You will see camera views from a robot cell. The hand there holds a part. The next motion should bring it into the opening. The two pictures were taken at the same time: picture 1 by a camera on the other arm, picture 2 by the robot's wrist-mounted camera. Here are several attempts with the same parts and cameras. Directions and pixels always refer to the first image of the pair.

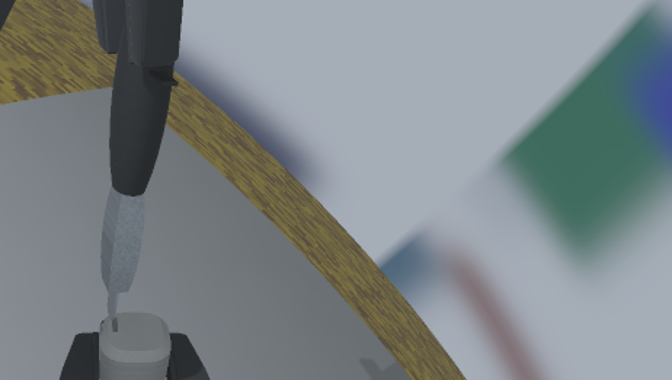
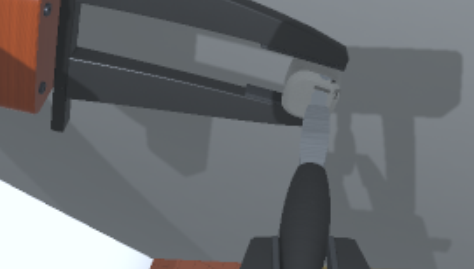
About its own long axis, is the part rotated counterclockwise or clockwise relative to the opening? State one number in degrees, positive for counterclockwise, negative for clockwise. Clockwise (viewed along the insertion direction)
15
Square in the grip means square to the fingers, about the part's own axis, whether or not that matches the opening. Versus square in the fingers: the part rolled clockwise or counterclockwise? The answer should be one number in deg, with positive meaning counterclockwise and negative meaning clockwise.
1
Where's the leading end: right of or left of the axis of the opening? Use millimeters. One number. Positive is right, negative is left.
-2
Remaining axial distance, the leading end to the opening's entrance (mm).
4 mm

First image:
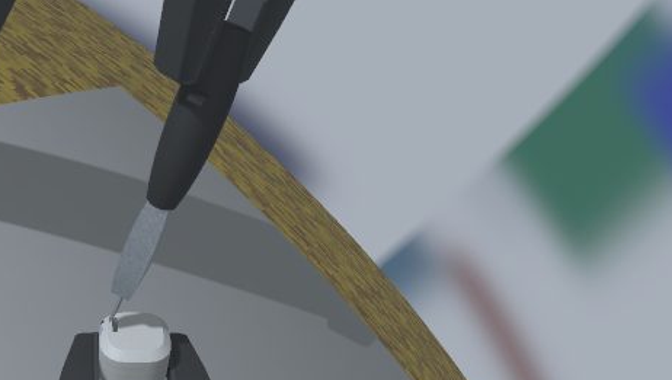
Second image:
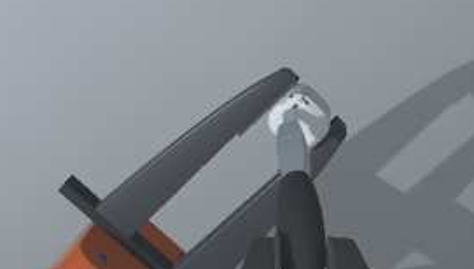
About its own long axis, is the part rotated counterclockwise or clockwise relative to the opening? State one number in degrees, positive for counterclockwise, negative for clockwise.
-25
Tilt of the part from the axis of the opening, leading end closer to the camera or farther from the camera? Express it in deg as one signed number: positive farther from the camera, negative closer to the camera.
1
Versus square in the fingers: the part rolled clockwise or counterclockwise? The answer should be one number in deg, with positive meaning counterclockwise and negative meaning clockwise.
23
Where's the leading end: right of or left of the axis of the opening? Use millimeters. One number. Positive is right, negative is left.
-1
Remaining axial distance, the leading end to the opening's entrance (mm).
2 mm

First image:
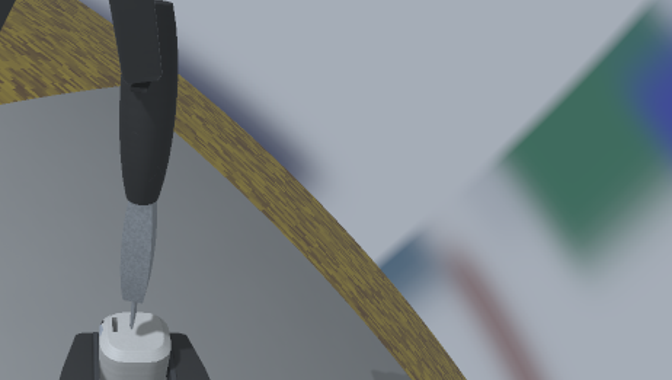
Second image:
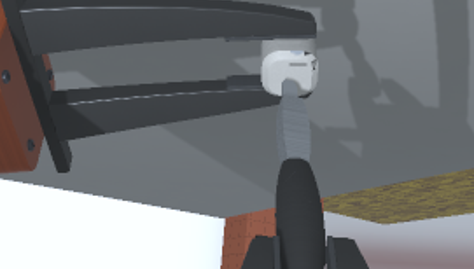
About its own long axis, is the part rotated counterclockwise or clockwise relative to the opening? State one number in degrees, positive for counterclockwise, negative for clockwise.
-15
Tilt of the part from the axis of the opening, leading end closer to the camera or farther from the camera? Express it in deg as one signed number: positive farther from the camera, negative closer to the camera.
-1
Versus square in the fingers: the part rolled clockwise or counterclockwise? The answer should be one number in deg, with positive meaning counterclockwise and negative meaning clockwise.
-14
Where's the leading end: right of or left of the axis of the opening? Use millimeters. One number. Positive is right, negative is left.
5
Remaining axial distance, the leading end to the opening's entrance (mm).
3 mm
